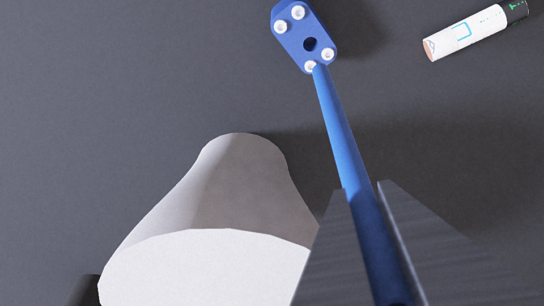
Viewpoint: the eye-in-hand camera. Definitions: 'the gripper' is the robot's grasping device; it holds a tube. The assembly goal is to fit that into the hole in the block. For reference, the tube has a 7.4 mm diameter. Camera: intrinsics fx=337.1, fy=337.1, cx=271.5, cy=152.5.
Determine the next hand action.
Shift the tube 1.3 mm left and 0.7 mm away from the camera. Then slide it straight in.

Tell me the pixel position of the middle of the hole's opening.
(310, 44)

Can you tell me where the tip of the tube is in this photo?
(320, 71)

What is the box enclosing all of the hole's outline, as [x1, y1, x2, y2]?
[303, 36, 317, 51]

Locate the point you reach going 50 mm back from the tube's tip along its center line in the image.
(339, 133)

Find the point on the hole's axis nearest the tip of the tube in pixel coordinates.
(317, 73)

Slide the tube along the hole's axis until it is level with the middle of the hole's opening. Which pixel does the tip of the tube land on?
(312, 42)

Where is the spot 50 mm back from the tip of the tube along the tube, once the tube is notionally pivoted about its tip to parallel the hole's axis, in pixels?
(336, 133)
